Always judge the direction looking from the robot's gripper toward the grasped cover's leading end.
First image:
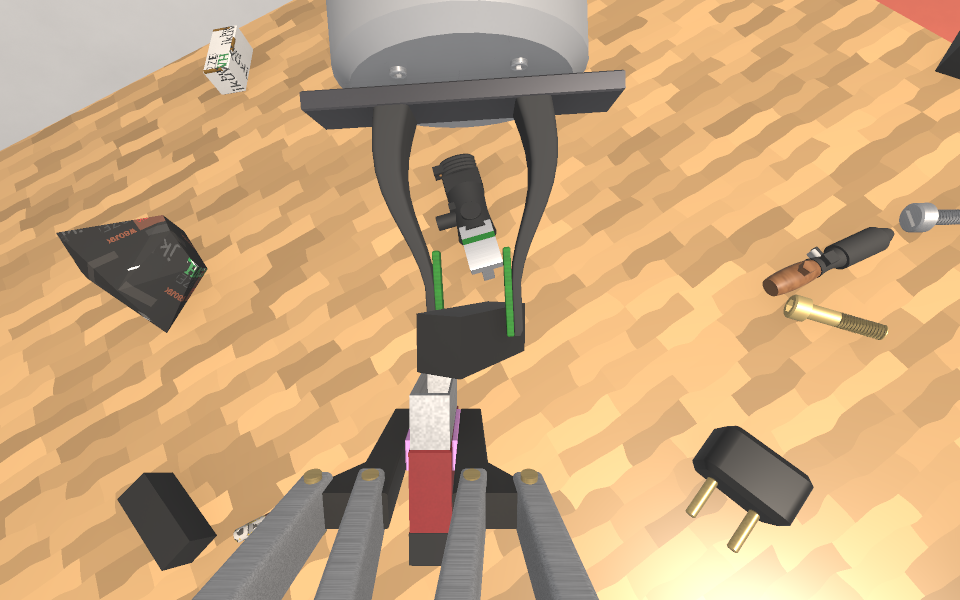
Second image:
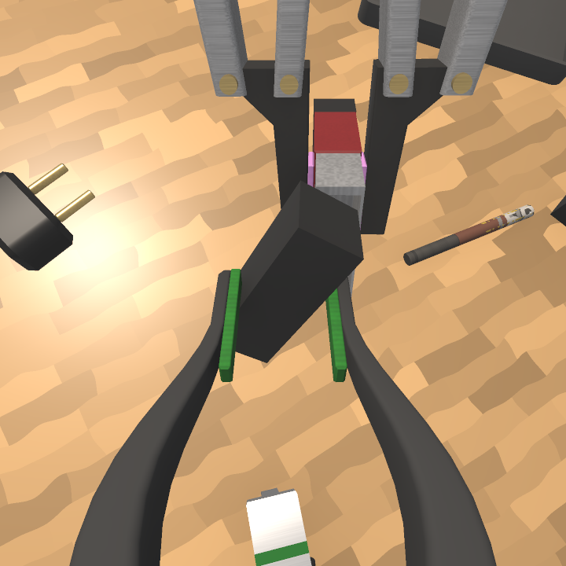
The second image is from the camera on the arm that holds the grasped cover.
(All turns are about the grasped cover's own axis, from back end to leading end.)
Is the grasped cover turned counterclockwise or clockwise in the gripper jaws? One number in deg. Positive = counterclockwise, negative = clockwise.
-29
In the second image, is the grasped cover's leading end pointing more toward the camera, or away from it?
away
